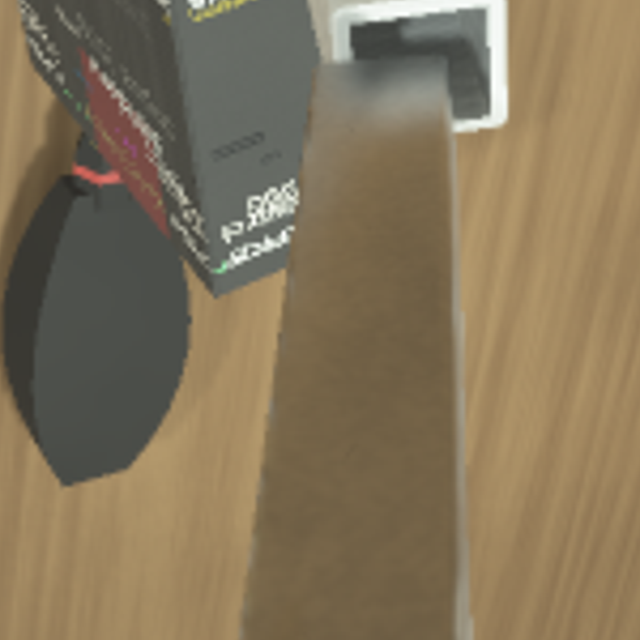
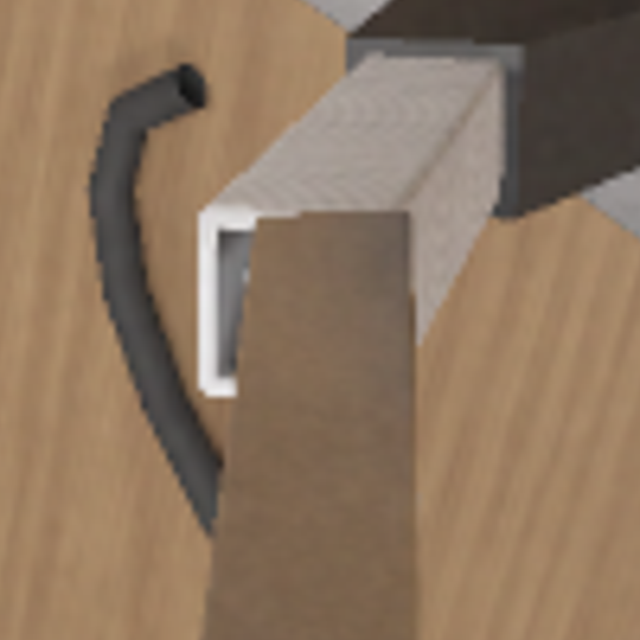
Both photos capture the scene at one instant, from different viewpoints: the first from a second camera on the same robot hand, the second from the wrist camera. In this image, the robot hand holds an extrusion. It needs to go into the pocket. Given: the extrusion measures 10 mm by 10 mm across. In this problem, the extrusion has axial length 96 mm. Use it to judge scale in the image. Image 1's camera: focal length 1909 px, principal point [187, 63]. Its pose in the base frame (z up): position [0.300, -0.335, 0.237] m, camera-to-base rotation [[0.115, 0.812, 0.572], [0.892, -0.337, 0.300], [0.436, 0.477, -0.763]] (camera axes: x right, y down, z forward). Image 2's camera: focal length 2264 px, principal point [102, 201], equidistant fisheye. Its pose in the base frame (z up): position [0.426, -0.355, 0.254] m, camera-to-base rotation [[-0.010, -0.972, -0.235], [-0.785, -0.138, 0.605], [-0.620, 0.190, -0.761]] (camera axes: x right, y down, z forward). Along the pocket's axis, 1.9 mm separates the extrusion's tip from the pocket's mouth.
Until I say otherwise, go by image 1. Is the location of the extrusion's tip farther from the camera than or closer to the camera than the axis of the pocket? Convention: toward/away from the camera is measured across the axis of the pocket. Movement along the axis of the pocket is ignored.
Farther
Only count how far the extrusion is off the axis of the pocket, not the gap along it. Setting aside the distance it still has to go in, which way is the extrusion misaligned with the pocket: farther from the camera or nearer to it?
Farther
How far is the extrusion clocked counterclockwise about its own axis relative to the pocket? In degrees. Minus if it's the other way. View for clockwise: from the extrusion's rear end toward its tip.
+2
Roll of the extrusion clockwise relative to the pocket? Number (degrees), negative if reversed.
-2
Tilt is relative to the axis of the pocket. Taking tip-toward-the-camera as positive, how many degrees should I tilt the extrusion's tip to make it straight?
13 degrees
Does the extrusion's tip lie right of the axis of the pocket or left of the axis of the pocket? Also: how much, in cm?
Left, 0.4 cm
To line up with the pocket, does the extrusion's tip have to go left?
No
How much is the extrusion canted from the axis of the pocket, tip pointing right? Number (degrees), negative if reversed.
+8
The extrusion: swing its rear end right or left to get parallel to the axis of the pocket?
Right
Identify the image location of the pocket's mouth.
[421, 71]
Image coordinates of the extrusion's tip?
[385, 119]
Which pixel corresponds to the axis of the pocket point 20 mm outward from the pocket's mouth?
[475, 243]
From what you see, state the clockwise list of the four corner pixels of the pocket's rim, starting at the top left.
[348, 24], [488, 5], [491, 116], [357, 135]
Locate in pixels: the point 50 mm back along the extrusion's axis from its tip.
[365, 550]
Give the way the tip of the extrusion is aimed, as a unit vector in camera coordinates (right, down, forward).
[0.11, -0.42, 0.90]
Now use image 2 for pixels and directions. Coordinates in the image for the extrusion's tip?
[335, 283]
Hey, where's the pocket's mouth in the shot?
[292, 309]
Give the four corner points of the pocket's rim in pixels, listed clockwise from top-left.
[216, 228], [372, 237], [369, 391], [215, 379]
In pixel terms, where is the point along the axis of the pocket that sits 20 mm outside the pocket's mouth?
[218, 405]
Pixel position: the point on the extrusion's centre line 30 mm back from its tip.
[322, 541]
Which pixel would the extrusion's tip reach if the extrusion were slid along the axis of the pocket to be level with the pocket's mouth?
[341, 275]
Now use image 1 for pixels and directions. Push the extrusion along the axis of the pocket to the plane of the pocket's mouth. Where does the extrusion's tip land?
[381, 104]
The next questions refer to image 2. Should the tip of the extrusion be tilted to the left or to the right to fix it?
The tip should be tilted to the right.
